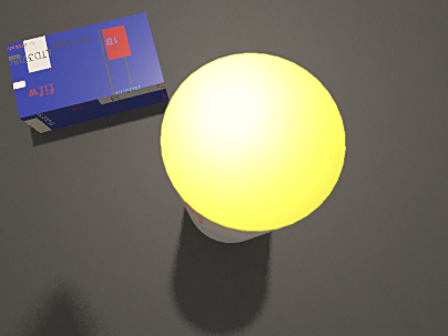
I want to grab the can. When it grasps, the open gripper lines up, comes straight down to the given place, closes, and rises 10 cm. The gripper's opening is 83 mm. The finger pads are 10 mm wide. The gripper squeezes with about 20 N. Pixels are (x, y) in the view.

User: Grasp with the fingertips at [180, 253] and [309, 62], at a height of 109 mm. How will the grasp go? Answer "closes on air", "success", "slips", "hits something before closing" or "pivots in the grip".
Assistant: success
